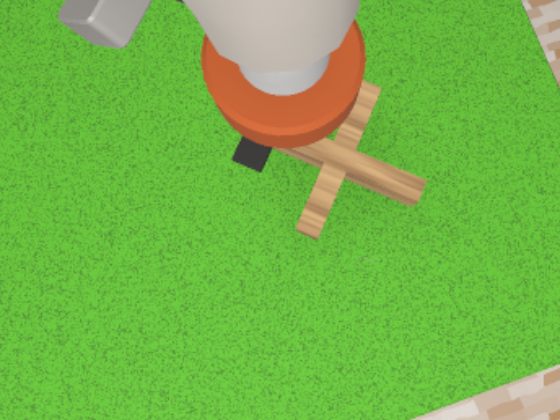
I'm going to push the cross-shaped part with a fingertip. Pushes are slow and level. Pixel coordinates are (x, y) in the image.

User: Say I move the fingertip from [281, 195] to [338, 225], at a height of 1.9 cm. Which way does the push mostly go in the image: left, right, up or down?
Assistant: right

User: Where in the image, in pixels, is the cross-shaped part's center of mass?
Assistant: [338, 160]

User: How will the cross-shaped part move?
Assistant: It slides, and turns counterclockwise by about 30° (seen from above).
